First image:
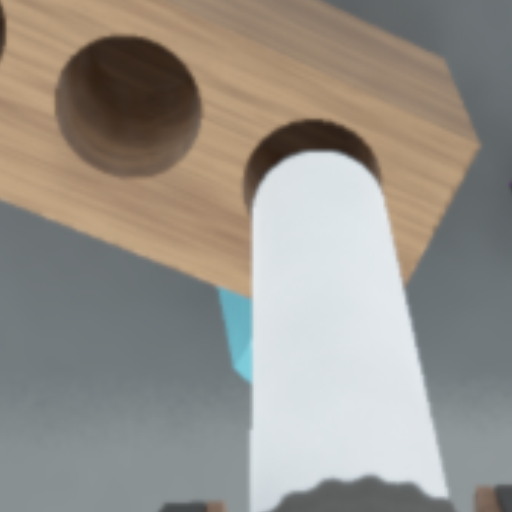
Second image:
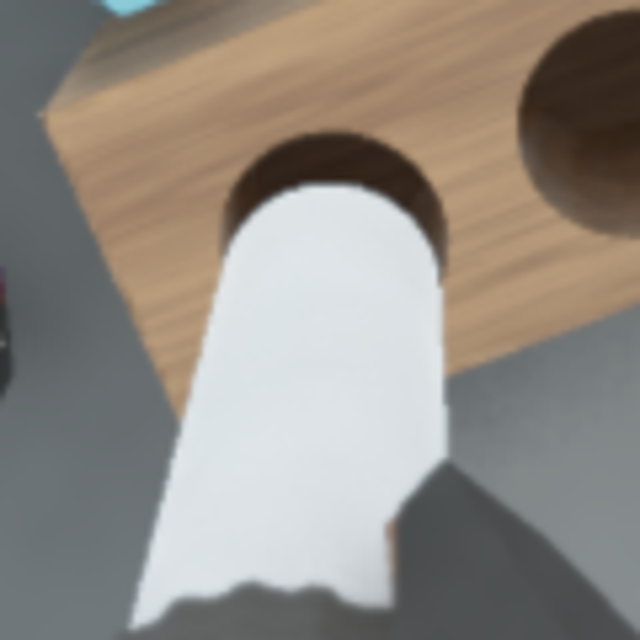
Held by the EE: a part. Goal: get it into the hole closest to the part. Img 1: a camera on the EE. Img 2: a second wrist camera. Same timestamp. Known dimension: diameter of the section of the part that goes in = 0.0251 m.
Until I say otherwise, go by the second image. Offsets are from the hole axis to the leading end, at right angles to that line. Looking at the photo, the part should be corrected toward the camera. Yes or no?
Yes
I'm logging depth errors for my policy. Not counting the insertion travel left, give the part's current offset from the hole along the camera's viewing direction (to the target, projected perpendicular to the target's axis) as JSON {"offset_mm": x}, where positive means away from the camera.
{"offset_mm": 1.0}
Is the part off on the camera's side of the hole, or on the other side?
the other side
